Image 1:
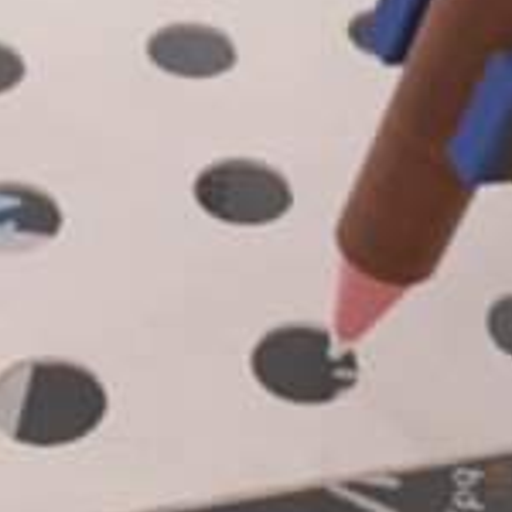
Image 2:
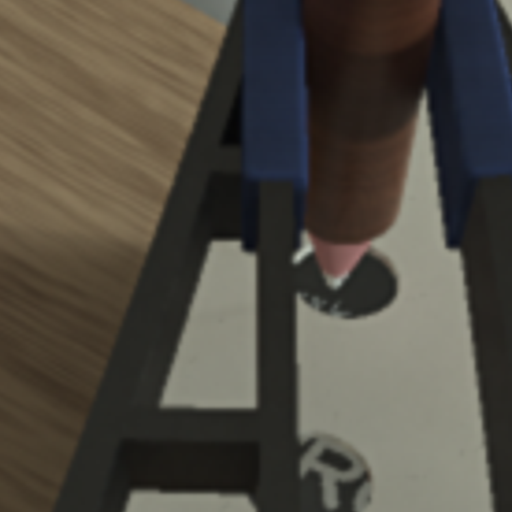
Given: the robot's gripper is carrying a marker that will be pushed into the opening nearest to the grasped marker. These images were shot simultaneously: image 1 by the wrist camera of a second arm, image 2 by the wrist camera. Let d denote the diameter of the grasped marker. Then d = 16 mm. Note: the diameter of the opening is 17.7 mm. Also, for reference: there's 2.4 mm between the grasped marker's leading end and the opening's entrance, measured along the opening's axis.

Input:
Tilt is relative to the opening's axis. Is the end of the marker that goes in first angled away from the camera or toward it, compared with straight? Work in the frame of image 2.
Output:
away

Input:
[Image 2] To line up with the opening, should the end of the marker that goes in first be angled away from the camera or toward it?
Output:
toward

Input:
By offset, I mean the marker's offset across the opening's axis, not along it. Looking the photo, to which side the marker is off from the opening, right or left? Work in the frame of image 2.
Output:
Left

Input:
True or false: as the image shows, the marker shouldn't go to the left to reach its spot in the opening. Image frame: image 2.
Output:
True

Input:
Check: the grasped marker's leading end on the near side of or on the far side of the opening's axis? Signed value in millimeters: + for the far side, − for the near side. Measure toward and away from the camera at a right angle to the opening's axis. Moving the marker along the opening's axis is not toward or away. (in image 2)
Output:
-4

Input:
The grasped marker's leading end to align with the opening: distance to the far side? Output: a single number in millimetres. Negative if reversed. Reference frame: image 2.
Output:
4

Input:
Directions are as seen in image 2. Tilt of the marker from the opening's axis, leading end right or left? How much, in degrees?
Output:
right, 1.8°

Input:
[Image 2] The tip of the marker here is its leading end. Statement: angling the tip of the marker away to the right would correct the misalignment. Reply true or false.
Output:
false

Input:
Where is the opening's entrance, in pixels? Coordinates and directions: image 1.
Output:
(305, 361)

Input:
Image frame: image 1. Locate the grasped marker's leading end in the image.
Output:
(334, 356)

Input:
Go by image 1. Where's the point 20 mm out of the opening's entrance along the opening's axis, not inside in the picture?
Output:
(318, 272)

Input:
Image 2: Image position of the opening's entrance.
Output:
(345, 277)

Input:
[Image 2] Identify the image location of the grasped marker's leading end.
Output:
(333, 284)

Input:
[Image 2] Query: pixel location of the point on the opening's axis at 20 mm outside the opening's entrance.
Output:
(363, 192)

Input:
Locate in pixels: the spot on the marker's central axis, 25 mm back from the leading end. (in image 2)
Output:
(345, 197)

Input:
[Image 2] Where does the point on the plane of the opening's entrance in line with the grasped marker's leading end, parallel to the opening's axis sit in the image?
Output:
(331, 293)

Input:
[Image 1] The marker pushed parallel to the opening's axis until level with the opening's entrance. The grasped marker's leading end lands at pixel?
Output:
(332, 366)

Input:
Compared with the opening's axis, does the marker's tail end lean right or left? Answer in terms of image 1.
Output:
right

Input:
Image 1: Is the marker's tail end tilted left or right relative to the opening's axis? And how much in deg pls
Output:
right, 11.4°
